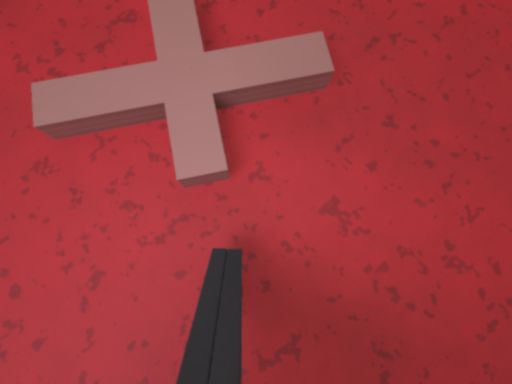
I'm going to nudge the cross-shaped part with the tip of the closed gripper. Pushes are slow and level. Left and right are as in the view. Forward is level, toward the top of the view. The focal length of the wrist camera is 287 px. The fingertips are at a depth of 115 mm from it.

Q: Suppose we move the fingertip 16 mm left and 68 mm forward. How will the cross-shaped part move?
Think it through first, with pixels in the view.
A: The push goes from (227, 271) to (196, 115).
In the view, it goes mostly up.
The center of mass is at (188, 86).
The push's line passes through the center of mass.
Pushing up, through the center of mass, slides it with almost no turn.
Answer: It slides along with almost no turn.

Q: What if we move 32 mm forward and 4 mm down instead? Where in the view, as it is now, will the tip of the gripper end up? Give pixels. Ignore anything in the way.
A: (230, 195)
